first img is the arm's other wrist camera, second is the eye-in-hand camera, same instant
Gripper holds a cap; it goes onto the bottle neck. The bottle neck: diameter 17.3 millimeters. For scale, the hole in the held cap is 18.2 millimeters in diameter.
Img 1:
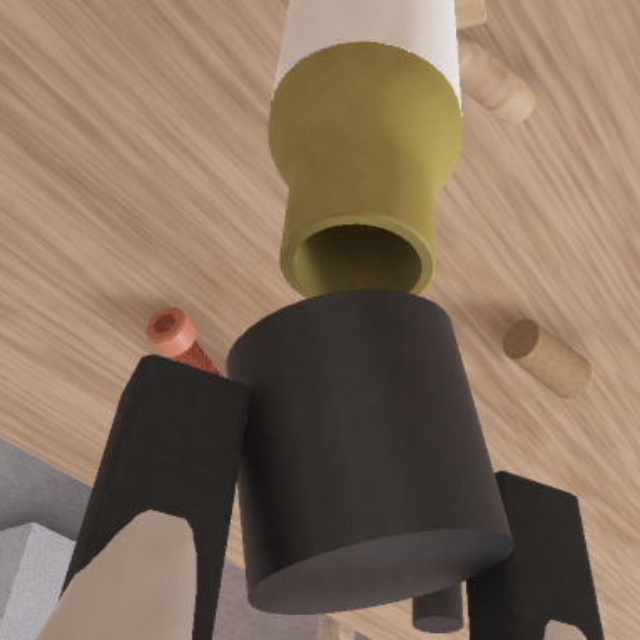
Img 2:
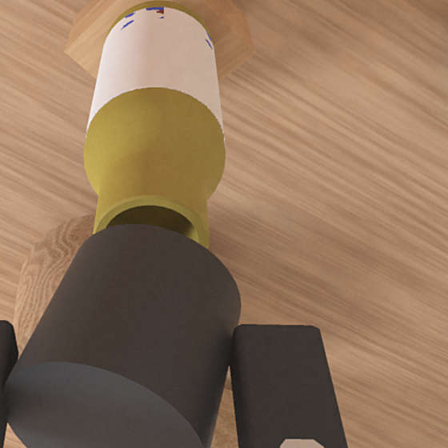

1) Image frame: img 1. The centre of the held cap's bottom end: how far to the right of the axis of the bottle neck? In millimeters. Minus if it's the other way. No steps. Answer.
-1.2

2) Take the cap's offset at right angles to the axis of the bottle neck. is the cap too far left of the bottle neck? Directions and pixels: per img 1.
yes

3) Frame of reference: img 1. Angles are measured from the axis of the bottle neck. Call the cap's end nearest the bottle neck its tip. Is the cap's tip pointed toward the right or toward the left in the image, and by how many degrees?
Toward the left, 13°

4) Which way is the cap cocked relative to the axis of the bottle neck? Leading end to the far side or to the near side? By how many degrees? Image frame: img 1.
6° to the near side

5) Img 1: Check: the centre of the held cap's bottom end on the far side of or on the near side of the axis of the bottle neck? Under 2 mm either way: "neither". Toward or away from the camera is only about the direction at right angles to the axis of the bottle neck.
neither

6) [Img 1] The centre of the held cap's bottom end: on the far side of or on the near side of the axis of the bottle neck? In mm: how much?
0.6 mm to the far side
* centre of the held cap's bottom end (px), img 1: (341, 350)
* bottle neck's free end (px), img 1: (357, 267)
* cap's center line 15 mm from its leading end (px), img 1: (368, 495)
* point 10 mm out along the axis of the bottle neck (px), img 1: (353, 343)
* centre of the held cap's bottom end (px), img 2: (154, 290)
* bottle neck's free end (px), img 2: (150, 242)
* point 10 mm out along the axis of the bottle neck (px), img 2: (148, 292)
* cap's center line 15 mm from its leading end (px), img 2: (119, 382)
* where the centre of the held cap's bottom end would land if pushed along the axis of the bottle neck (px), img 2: (156, 237)
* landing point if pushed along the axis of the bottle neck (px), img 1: (346, 270)
